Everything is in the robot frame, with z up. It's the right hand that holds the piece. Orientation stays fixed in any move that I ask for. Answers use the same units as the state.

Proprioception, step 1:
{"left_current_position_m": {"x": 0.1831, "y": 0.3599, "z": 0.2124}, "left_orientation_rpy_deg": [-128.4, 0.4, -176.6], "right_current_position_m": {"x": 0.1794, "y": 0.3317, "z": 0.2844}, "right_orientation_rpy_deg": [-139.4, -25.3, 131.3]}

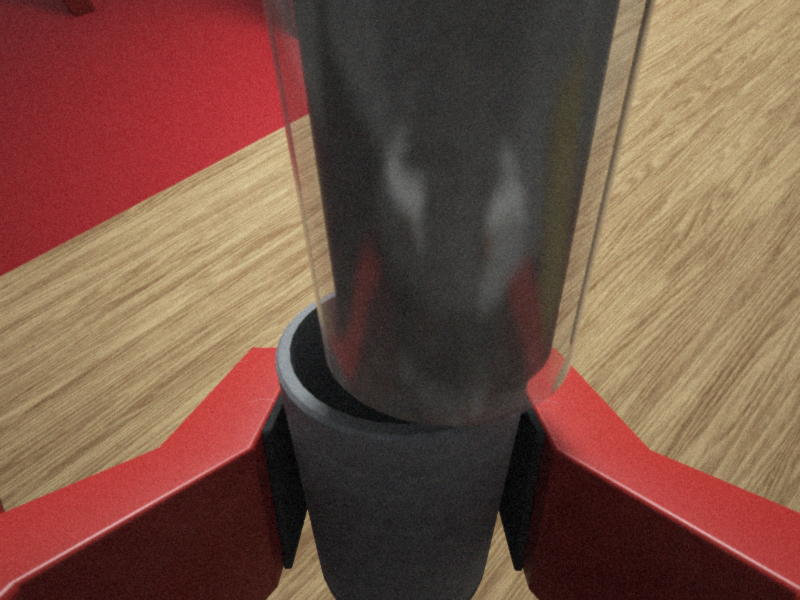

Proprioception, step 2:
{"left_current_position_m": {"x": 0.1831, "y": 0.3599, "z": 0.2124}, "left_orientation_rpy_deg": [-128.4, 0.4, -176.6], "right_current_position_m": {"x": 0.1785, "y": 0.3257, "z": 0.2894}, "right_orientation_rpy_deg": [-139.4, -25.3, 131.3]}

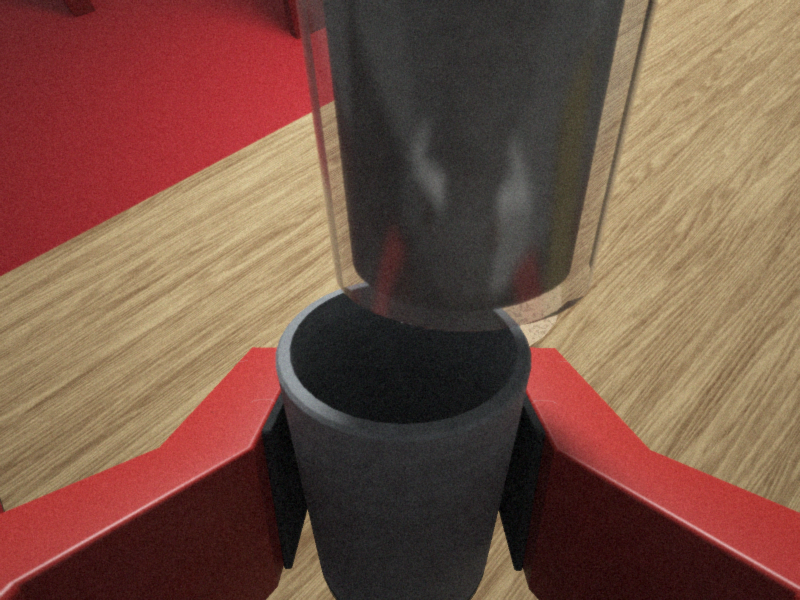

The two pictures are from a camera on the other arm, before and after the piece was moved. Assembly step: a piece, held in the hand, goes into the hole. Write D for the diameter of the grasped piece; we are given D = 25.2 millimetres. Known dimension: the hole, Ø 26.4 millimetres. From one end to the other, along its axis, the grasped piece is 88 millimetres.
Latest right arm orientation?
[-139.4, -25.3, 131.3]
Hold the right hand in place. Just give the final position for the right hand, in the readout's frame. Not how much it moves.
{"x": 0.1785, "y": 0.3257, "z": 0.2894}
